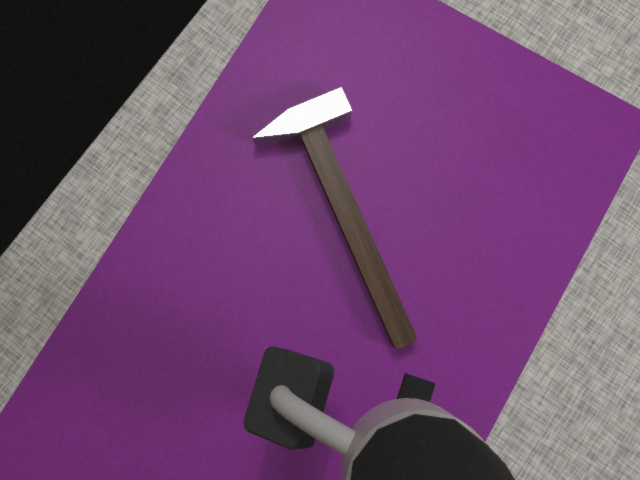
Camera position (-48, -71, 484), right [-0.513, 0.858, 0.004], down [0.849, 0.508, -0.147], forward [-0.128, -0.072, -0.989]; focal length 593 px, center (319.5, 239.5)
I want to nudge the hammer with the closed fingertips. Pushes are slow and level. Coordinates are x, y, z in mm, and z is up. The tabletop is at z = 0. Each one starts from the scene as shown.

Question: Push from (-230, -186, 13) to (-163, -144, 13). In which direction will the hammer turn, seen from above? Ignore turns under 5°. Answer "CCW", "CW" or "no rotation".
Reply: no rotation

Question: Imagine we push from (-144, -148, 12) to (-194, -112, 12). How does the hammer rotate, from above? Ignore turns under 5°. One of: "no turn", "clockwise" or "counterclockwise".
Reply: counterclockwise

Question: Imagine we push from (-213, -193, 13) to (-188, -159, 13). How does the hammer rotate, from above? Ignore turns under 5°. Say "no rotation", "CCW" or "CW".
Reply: no rotation

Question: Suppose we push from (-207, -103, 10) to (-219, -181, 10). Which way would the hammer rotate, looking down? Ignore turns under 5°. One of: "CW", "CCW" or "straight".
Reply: CCW

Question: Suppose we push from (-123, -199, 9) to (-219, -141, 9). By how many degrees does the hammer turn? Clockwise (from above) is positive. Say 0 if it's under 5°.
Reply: 29

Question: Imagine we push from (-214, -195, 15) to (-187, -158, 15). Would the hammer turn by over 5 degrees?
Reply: No
